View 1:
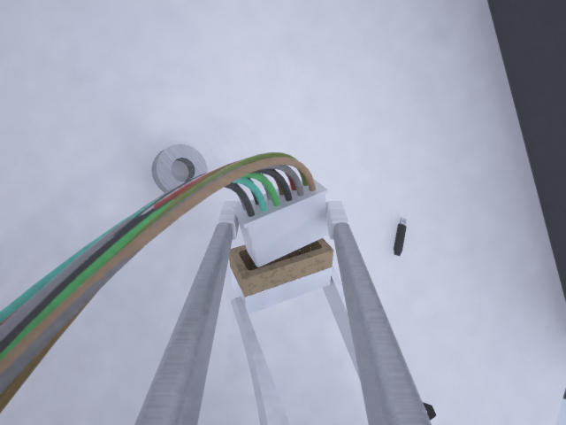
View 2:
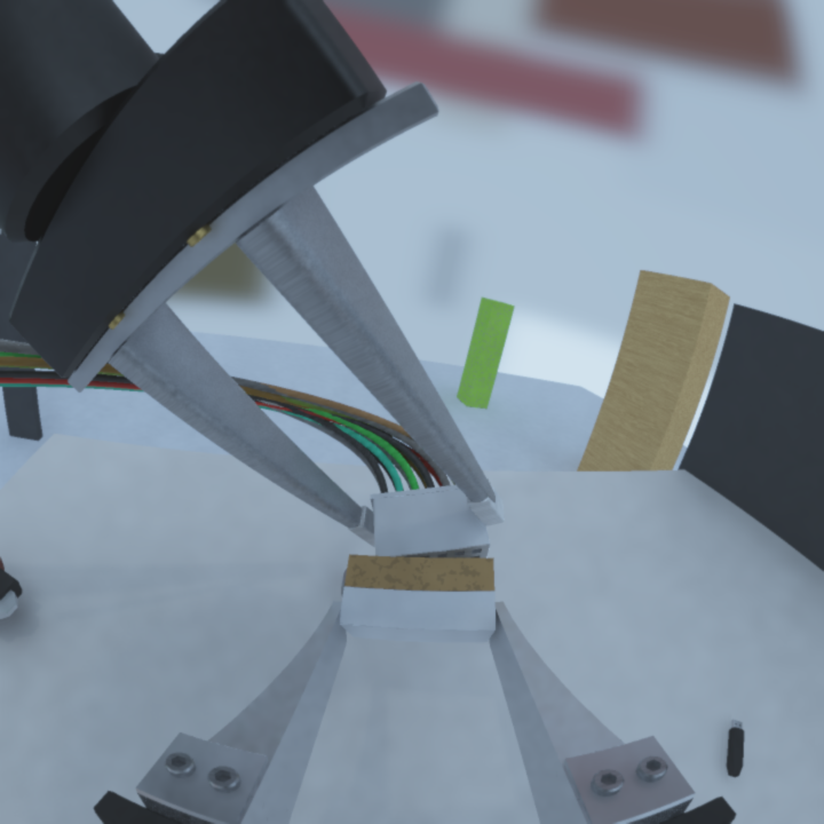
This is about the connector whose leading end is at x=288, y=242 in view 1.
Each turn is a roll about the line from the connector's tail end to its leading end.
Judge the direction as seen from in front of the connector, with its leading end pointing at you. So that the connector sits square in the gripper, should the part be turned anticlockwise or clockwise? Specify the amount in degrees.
Anticlockwise, 26°
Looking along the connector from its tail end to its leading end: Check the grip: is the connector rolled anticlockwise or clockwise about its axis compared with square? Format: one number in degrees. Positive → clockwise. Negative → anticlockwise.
-26
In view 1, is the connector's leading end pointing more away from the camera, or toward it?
Away
